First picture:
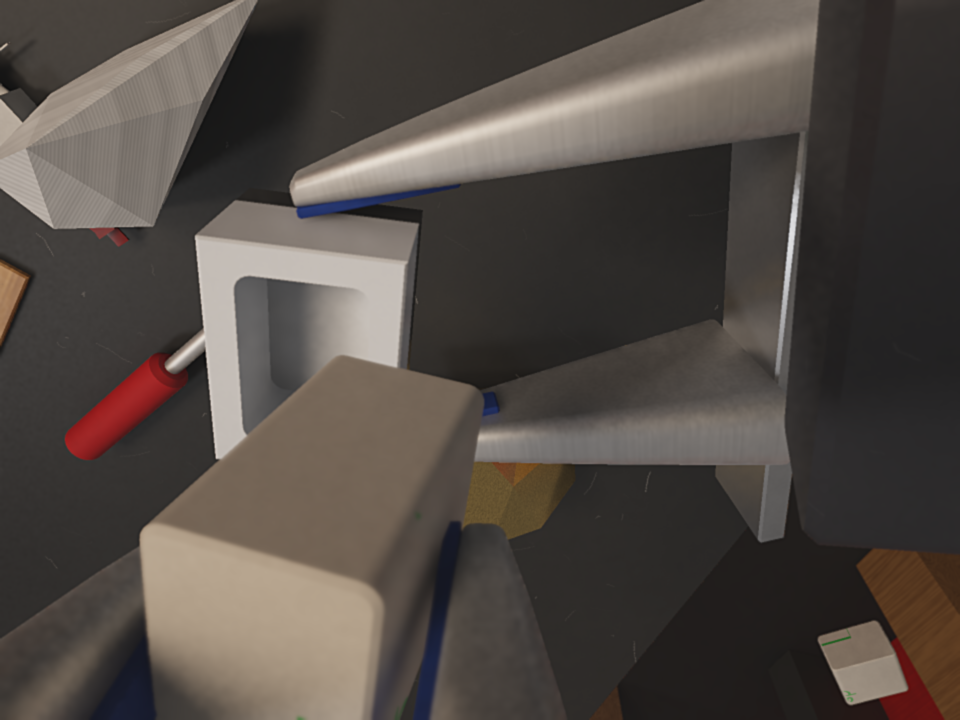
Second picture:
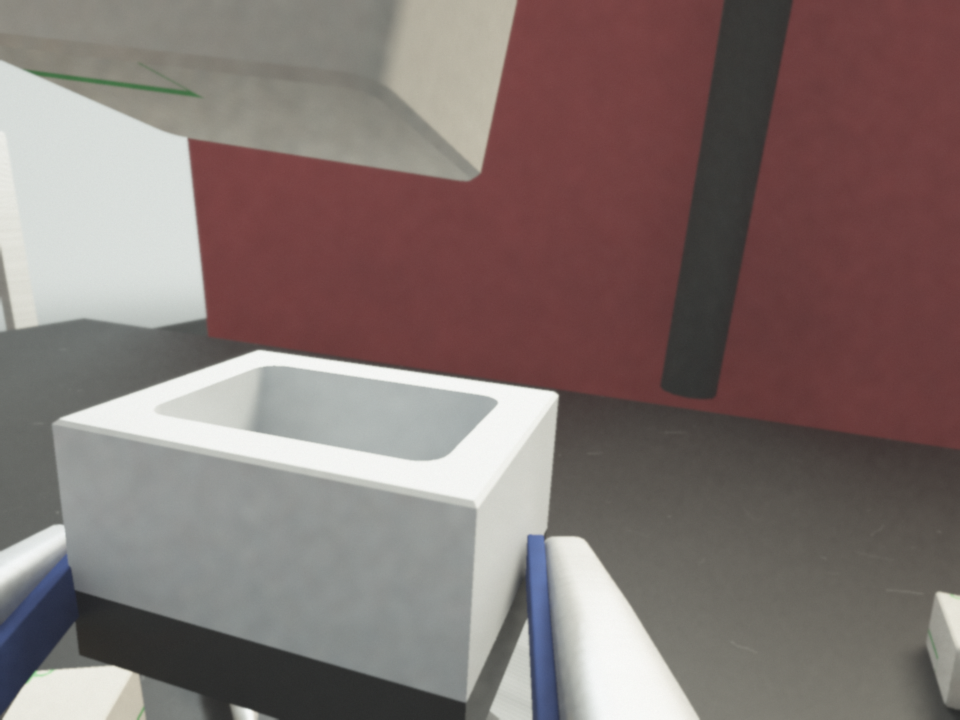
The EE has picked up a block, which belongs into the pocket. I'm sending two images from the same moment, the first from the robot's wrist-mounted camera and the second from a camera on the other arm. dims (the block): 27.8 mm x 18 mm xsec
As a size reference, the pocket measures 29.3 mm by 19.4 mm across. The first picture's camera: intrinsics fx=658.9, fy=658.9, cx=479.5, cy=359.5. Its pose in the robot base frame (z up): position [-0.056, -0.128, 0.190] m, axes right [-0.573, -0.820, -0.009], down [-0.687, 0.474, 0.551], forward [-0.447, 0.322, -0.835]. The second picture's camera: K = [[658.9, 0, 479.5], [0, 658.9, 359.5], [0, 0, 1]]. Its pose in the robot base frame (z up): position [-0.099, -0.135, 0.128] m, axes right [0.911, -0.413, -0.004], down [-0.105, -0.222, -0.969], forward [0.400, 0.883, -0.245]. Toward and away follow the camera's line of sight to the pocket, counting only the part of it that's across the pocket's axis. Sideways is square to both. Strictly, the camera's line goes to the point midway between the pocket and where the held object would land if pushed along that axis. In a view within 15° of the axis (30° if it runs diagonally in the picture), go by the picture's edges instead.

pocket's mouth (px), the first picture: (302, 370)
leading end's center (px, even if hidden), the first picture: (396, 472)
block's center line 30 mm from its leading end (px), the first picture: (267, 679)
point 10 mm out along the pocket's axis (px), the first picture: (285, 407)
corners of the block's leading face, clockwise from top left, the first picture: (336, 355), (482, 390), (450, 578), (324, 542)
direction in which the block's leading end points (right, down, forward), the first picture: [0.22, -0.38, 0.90]
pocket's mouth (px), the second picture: (335, 404)
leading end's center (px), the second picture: (242, 119)
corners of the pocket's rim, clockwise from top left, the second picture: (139, 411), (267, 363), (504, 397), (438, 466)
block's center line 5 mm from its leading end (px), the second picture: (257, 40)
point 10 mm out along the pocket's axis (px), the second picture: (335, 304)
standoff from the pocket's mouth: 24.8 mm
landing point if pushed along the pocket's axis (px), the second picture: (255, 476)
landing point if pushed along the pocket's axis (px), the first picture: (416, 365)
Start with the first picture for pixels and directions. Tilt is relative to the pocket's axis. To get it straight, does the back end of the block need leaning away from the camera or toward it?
Away from the camera
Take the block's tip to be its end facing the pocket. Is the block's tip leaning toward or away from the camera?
It's leaning away from the camera.
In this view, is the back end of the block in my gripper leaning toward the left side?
Yes
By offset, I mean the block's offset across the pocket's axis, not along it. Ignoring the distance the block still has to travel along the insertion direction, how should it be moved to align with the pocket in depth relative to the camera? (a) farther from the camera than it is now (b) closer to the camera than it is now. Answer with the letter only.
a
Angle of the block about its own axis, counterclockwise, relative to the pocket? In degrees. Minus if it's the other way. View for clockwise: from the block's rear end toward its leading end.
-1
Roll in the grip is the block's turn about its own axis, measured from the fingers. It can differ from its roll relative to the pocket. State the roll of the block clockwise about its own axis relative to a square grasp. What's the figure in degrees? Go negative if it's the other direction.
10
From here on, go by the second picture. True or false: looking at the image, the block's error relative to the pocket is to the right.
False
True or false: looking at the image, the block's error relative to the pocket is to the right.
False
